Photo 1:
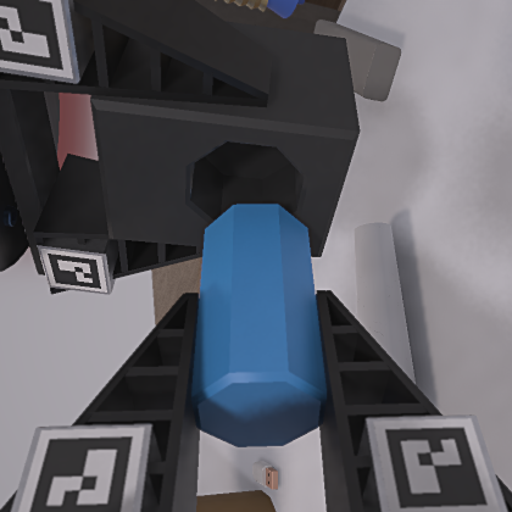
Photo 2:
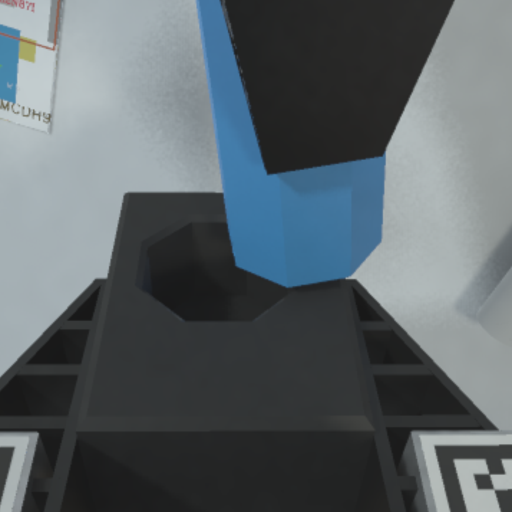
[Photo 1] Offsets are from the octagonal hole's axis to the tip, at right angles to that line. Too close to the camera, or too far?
Too far.
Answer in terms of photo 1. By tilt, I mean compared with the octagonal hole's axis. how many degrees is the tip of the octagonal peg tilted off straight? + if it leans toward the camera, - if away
-7°
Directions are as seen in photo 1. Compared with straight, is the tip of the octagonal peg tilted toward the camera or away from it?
The tip is tilted 7° away from the camera.
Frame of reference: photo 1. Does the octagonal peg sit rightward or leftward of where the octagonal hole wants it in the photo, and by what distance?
Rightward, 2.8 mm
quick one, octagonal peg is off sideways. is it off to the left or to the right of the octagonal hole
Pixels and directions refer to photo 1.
to the right
